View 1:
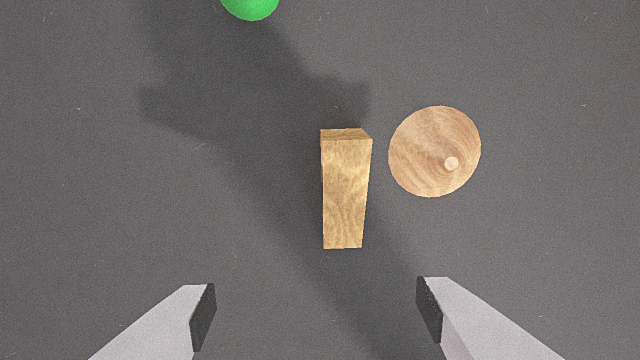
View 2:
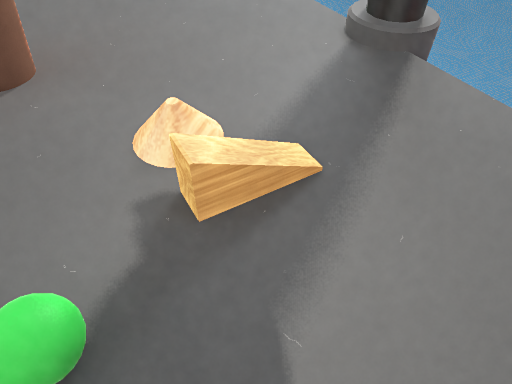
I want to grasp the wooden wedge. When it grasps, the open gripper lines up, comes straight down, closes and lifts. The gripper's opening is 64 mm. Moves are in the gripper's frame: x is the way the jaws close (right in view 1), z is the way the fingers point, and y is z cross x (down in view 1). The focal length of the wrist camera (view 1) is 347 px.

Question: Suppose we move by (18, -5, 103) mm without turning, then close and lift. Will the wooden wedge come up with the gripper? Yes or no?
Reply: Yes

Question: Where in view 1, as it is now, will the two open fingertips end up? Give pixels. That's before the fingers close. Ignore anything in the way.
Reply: (290, 184) and (395, 181)

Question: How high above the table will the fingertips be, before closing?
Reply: 24 mm

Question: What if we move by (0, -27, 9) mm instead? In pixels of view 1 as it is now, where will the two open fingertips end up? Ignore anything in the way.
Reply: (214, 206) and (412, 201)

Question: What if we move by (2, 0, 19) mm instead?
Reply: (235, 264) and (406, 259)

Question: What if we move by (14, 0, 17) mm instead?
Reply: (267, 266) and (441, 261)

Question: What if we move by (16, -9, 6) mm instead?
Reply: (267, 259) and (461, 253)

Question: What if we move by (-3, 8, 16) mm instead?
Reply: (221, 287) and (394, 281)

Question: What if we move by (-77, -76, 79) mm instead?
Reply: (79, 61) and (215, 58)

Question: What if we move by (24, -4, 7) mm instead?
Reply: (290, 270) and (479, 264)

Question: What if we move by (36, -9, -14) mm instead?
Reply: (331, 294) and (561, 287)
